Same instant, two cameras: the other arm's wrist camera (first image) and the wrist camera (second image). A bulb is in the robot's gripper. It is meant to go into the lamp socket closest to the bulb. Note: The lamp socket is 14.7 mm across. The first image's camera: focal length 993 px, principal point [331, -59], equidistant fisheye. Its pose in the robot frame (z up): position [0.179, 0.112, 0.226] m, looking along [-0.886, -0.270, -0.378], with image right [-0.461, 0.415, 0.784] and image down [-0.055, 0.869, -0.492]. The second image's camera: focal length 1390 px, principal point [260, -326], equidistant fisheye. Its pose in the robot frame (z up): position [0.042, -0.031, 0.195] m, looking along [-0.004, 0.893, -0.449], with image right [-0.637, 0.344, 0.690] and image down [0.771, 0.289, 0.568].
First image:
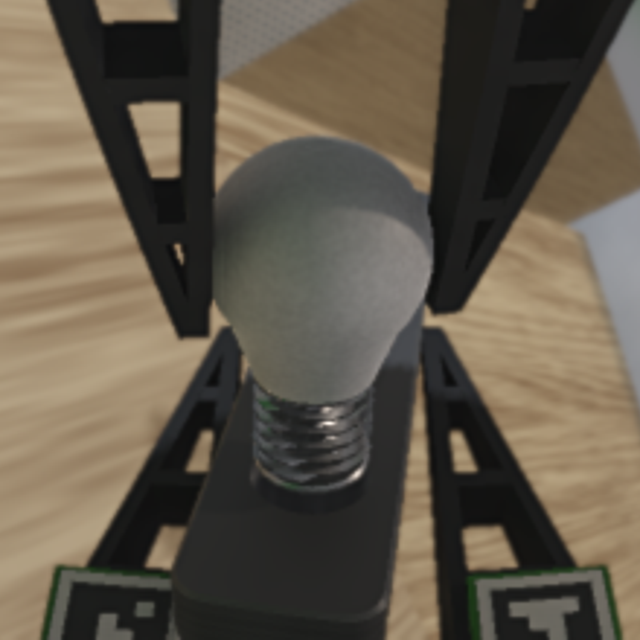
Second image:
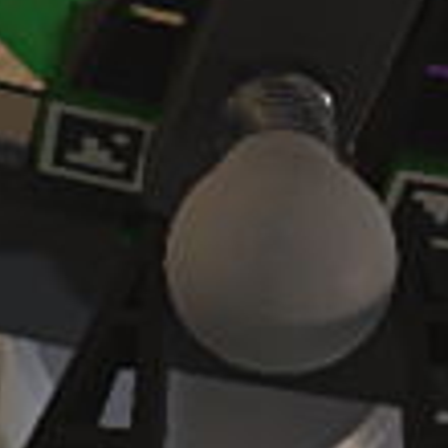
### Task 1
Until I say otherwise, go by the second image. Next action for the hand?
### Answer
It's lined up and straight, so push it straight in.
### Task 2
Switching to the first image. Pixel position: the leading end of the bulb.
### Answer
[311, 459]
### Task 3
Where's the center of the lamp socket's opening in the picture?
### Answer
[310, 473]
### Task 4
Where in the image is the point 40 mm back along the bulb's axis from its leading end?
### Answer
[320, 160]
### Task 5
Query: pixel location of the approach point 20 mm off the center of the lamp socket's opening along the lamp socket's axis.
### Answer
[315, 342]
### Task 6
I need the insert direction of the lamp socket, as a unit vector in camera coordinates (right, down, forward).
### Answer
[-0.03, 0.98, 0.20]
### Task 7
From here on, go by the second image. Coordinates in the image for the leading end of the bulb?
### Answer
[278, 114]
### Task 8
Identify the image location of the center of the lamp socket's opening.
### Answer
[278, 103]
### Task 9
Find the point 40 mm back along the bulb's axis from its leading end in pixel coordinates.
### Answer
[282, 325]
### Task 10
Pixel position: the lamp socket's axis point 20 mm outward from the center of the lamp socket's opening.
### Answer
[280, 197]
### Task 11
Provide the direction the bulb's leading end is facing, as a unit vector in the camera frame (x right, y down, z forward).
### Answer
[0.00, -0.26, 0.97]
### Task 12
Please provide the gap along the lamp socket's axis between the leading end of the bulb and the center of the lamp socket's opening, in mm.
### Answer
2.5 mm
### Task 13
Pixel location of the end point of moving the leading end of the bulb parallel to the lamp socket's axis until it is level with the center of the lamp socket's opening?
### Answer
[278, 103]
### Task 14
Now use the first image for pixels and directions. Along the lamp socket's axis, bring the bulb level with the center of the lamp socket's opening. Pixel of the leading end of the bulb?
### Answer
[310, 473]
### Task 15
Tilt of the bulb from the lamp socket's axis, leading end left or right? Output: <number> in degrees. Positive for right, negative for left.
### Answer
0
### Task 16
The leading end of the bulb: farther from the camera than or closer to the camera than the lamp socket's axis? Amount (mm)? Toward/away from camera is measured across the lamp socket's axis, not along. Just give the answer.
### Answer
0.0 mm
